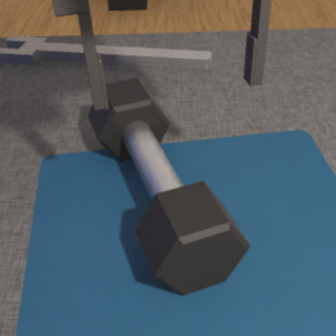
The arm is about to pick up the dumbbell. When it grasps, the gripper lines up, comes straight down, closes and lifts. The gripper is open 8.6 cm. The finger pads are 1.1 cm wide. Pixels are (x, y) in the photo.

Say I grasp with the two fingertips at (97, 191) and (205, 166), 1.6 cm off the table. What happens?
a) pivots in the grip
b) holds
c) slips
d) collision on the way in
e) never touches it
b
